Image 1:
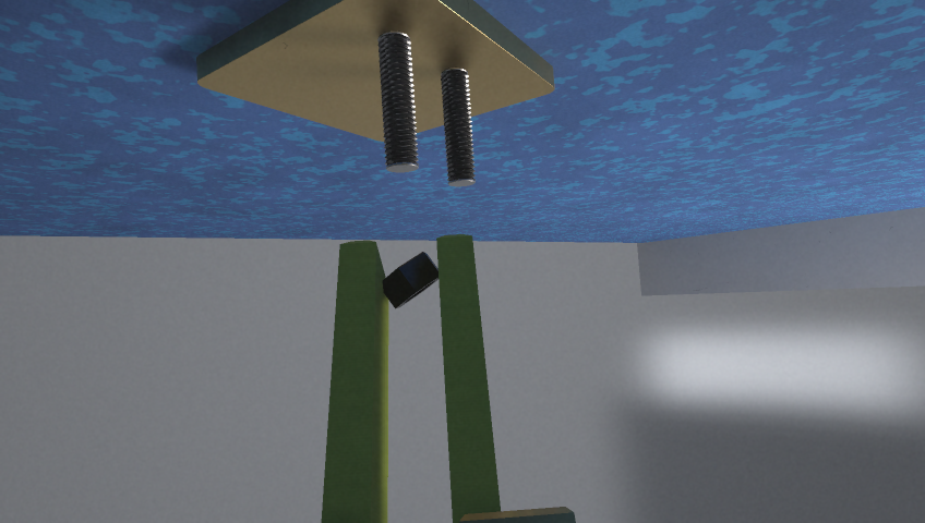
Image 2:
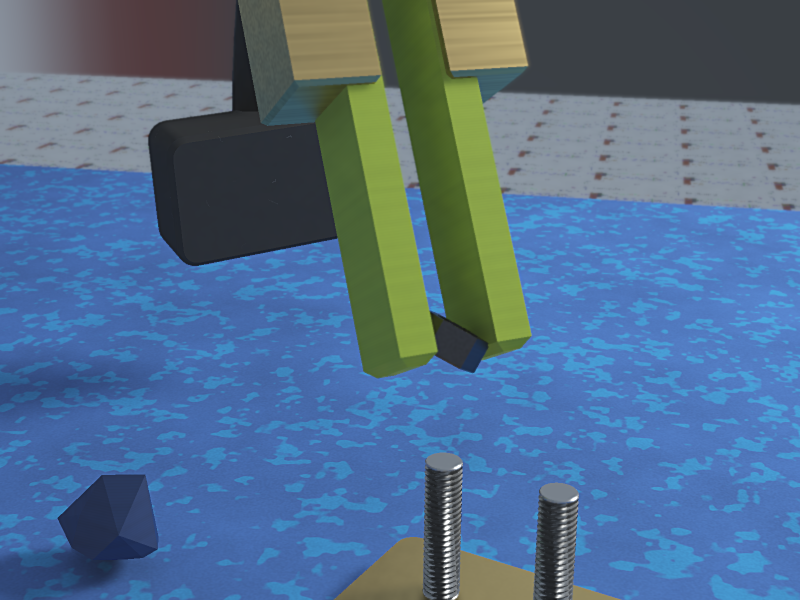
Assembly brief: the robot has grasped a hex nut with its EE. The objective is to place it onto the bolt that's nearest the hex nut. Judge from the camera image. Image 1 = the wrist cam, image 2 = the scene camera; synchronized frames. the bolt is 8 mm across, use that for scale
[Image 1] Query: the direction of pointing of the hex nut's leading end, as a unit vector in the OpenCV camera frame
[-0.59, -0.81, 0.05]
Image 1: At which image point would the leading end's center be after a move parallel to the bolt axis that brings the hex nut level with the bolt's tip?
(396, 169)
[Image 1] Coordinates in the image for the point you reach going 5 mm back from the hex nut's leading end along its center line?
(415, 285)
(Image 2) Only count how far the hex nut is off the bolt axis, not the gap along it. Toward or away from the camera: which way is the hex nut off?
Toward the camera
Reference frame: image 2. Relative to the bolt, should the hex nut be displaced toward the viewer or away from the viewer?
Away from the viewer
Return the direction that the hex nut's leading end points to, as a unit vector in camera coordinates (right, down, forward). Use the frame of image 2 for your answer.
[-0.48, 0.87, 0.05]
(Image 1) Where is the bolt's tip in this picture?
(402, 168)
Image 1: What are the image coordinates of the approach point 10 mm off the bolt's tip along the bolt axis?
(404, 210)
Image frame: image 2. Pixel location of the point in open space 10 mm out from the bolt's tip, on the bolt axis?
(444, 416)
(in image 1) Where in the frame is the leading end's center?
(402, 268)
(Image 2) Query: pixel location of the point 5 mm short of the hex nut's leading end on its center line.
(453, 333)
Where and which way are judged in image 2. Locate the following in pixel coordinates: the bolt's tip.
(443, 460)
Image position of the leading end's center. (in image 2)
(440, 356)
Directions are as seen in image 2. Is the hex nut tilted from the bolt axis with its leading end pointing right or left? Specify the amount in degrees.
left, 28°
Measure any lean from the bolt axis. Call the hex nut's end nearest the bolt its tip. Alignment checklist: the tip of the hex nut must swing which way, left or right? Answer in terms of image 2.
right
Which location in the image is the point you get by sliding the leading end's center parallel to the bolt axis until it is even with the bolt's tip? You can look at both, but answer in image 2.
(438, 462)
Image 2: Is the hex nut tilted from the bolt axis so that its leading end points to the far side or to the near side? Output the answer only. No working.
near side
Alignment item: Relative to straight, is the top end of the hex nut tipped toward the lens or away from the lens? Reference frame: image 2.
The top end is tipped 17° away from the lens.
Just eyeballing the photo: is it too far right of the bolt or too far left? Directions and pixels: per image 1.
It's too far left.
